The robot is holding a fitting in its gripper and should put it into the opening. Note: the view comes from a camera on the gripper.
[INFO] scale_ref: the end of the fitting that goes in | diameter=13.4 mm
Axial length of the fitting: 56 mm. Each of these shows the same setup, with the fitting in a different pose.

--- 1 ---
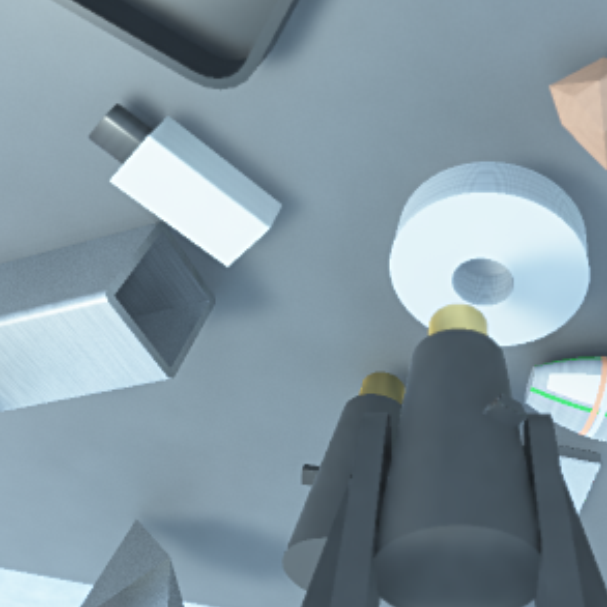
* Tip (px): [458, 324]
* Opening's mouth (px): [482, 282]
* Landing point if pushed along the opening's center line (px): [463, 280]

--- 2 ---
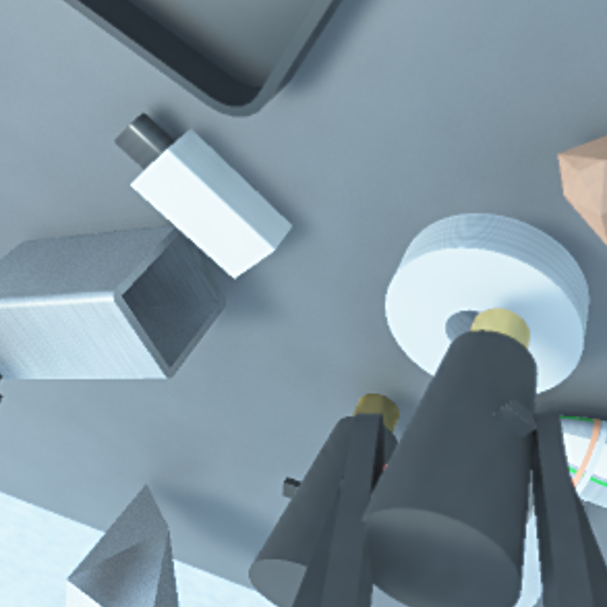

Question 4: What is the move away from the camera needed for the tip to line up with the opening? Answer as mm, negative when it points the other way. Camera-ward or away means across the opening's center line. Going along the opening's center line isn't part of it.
9.5
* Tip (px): [501, 330]
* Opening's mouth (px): [475, 333]
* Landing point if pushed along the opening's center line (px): [506, 314]

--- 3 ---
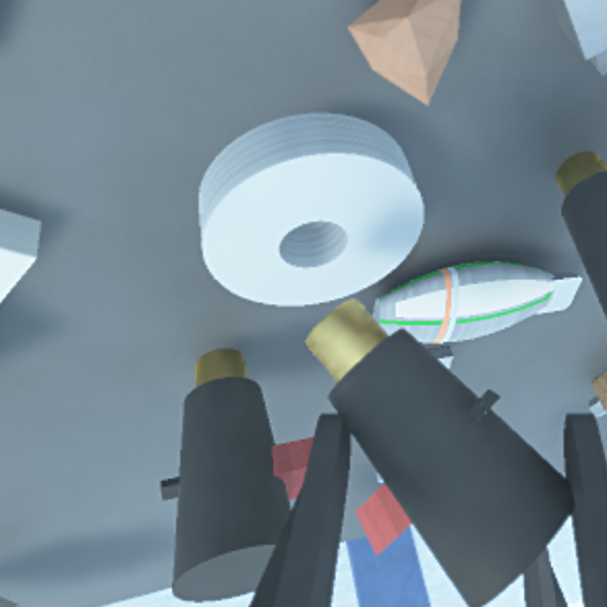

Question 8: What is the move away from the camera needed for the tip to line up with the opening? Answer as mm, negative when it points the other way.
-0.5
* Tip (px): [331, 320]
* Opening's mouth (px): [313, 245]
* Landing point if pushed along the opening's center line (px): [314, 246]

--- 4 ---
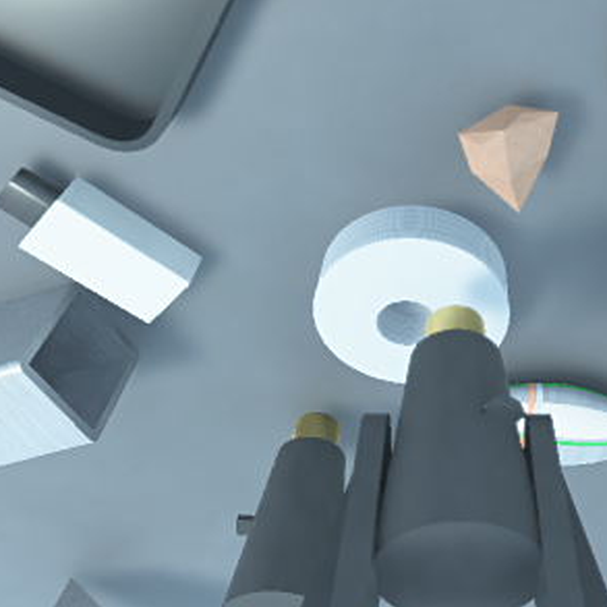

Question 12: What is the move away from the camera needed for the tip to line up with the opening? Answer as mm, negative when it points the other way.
11.1
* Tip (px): [455, 325]
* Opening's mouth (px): [406, 323]
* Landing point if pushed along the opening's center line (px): [455, 291]

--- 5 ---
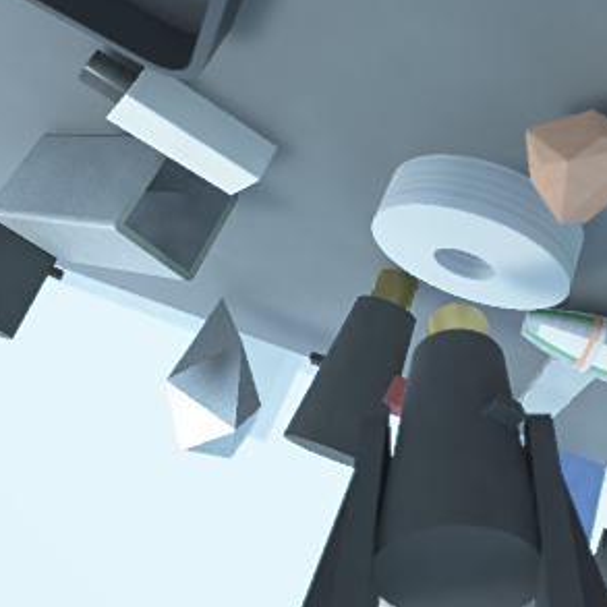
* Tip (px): [458, 324]
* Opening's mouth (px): [463, 264]
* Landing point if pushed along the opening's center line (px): [477, 269]

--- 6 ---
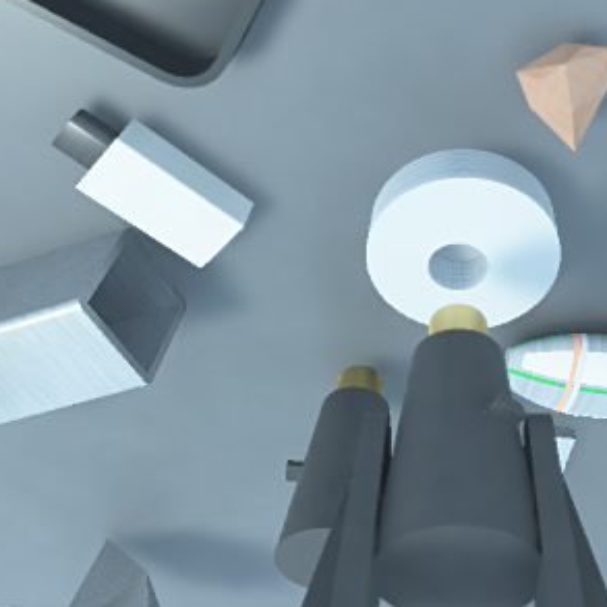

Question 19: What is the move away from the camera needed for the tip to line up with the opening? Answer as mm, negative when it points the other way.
0.0
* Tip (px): [458, 324]
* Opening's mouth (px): [458, 267]
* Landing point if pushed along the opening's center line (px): [458, 267]

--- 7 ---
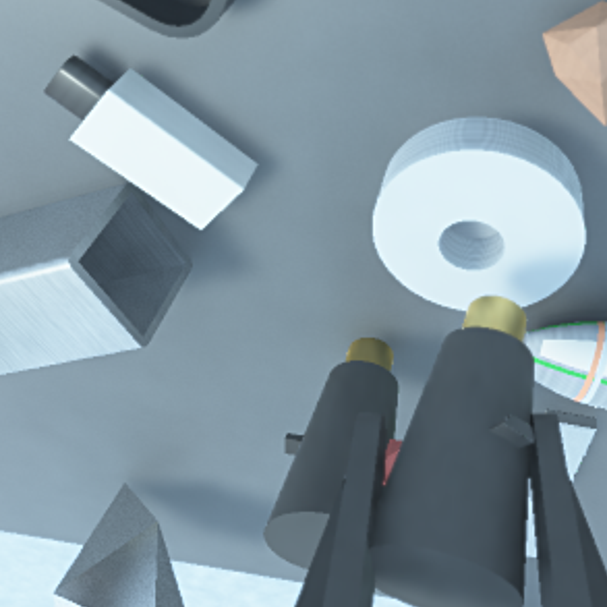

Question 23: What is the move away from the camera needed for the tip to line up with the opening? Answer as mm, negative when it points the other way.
-8.7
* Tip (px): [497, 314]
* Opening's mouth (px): [471, 246]
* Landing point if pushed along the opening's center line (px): [499, 276]

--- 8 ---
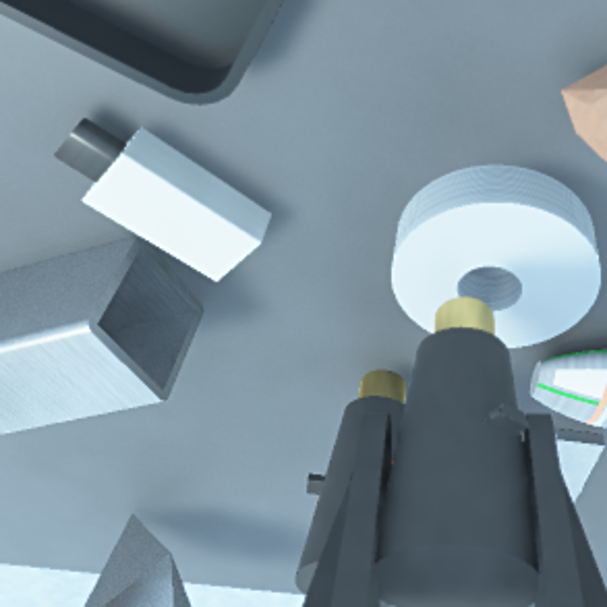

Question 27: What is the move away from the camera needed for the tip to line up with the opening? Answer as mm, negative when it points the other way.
0.1
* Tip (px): [464, 316]
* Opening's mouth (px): [489, 289]
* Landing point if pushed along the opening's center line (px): [465, 288]
